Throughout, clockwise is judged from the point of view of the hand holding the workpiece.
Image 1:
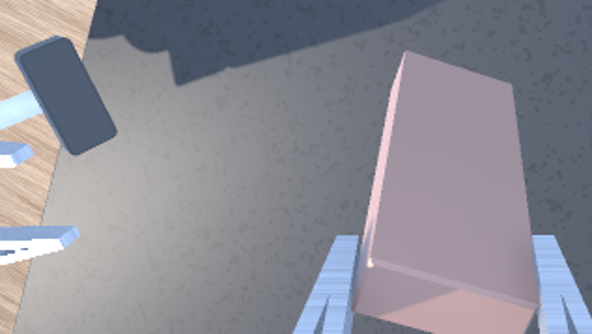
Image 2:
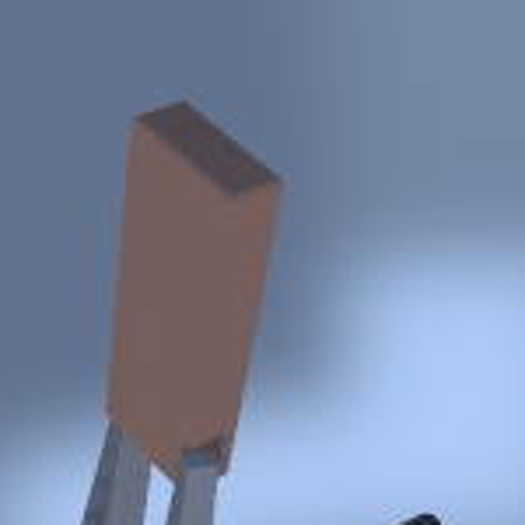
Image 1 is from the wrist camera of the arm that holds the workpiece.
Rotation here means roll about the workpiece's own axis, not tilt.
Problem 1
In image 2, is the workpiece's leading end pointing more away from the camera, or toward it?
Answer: Toward
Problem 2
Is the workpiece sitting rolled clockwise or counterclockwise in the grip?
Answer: Clockwise
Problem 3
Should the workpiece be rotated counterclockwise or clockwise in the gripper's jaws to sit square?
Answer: Counterclockwise
